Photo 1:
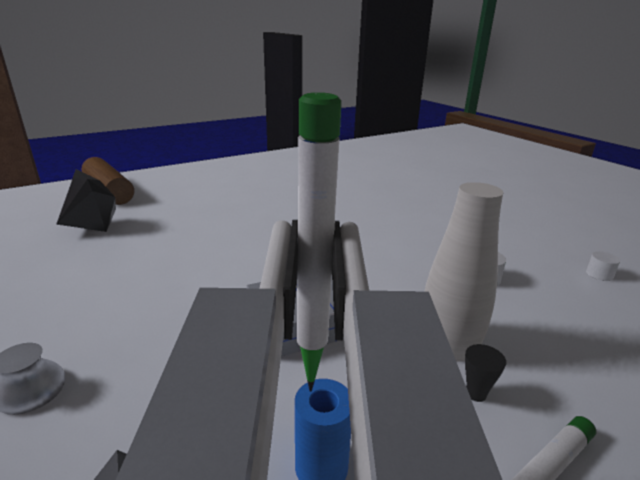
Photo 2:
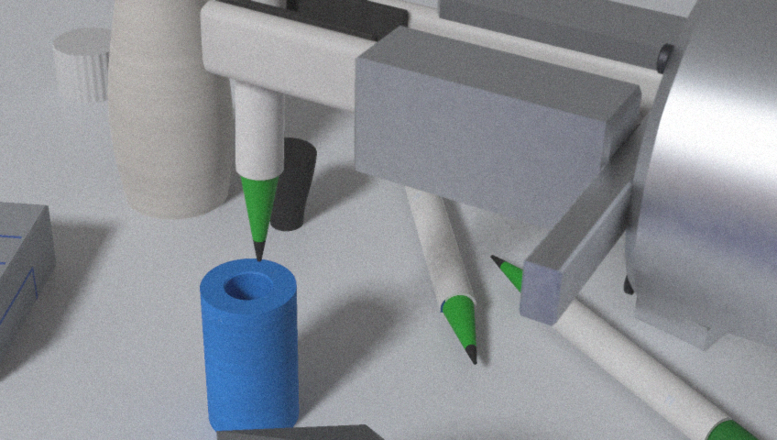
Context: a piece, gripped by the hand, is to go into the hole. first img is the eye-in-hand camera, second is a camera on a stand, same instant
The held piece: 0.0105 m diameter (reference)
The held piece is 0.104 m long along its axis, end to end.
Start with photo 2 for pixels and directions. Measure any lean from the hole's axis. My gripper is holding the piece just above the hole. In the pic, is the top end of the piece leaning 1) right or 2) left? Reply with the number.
1

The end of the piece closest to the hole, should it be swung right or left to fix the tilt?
It should be swung right.

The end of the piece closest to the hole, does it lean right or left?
It leans left.

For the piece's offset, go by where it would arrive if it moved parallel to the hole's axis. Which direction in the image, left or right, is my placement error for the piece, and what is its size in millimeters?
Right, 2.8 mm

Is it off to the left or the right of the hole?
right

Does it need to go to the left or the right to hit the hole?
left

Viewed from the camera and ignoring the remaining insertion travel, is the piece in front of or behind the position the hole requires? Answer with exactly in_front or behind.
in_front
